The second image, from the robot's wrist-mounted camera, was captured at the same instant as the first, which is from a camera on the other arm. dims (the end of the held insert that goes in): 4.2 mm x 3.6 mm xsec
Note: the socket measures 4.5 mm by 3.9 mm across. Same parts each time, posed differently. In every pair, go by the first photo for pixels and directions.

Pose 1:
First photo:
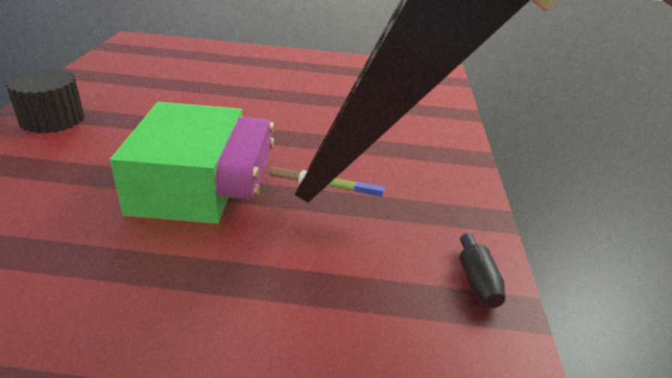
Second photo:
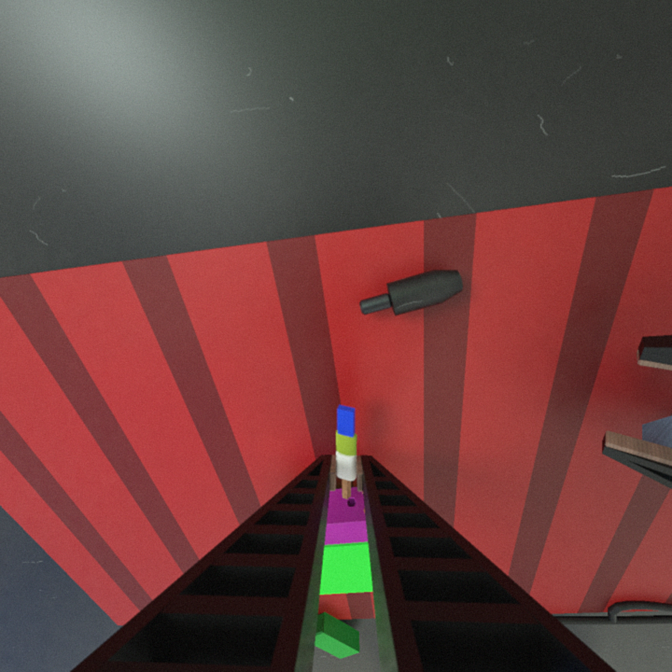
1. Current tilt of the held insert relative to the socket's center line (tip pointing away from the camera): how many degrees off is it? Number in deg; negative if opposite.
8
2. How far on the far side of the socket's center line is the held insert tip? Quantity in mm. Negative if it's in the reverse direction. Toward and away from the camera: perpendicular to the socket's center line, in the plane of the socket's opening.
1.3

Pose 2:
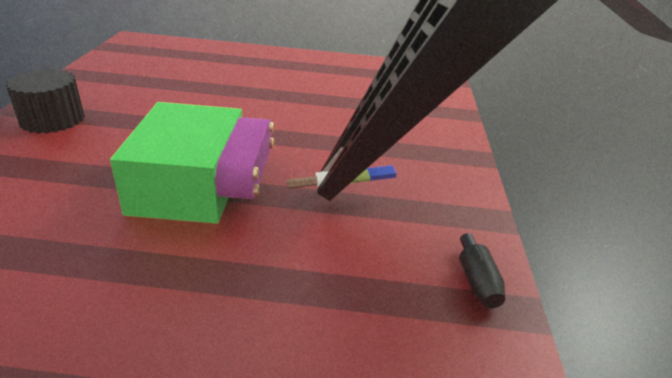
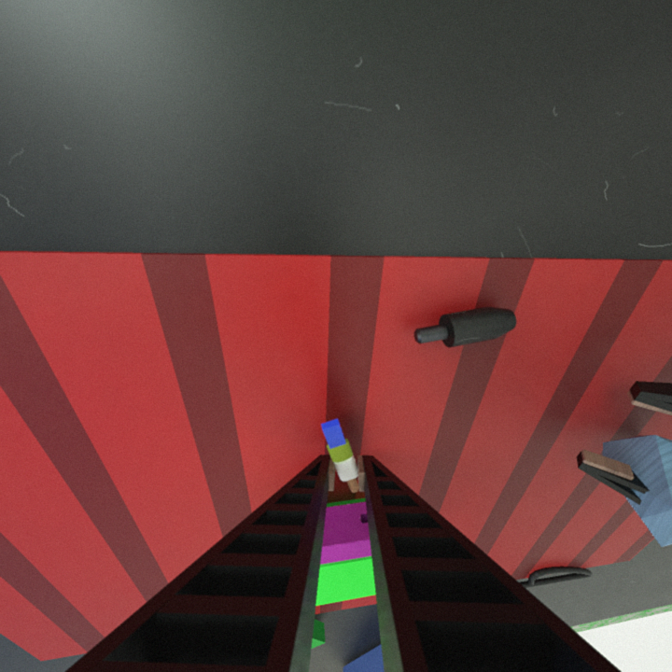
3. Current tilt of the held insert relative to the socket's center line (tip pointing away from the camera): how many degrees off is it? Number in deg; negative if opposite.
-8
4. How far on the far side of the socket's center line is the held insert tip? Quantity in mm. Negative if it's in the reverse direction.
6.8

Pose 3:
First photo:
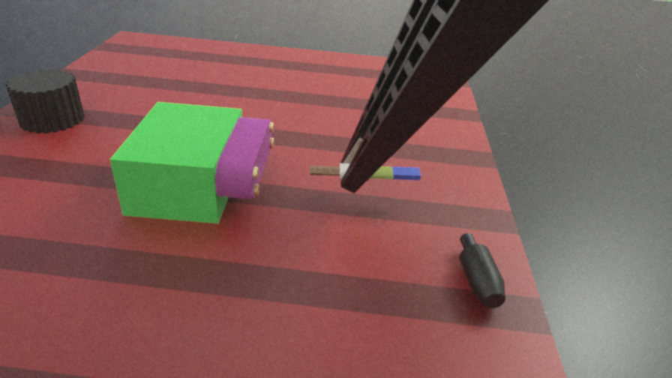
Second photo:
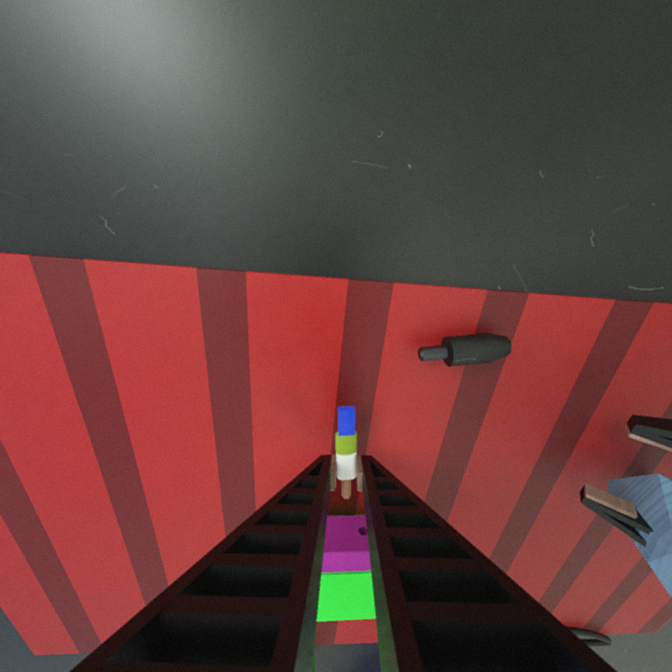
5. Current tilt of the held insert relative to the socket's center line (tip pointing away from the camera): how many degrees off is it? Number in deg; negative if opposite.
-2
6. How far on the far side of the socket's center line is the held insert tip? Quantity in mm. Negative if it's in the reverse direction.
8.6

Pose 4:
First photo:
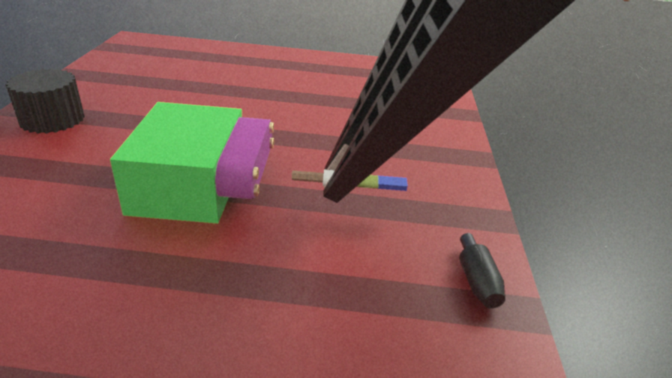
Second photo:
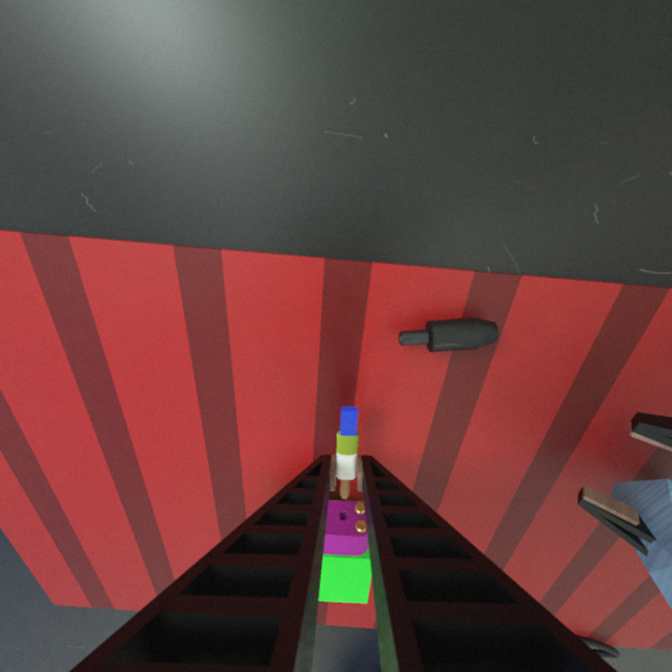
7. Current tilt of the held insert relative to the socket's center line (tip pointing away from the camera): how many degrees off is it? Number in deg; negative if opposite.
0
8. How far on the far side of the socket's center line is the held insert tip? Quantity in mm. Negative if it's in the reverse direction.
0.1

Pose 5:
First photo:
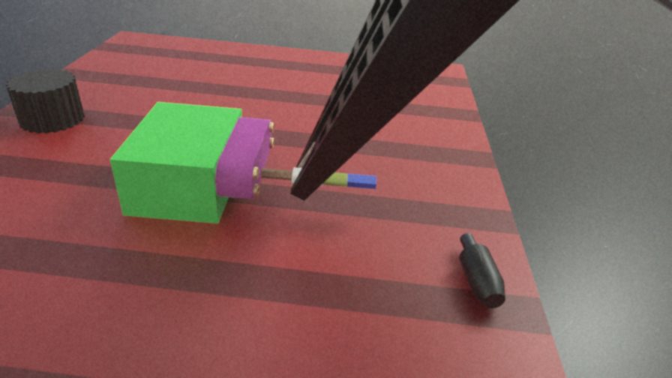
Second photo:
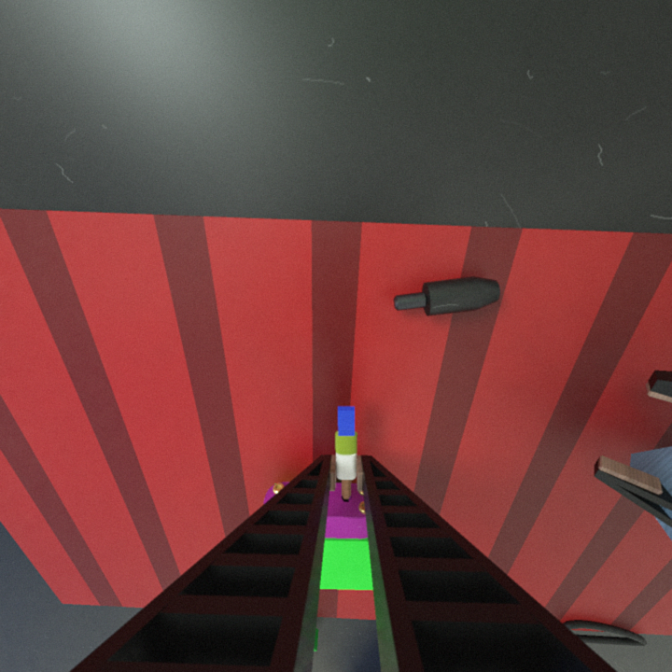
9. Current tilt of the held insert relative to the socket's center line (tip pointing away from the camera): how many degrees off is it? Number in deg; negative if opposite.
0
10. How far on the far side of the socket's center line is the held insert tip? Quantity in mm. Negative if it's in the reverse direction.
0.0
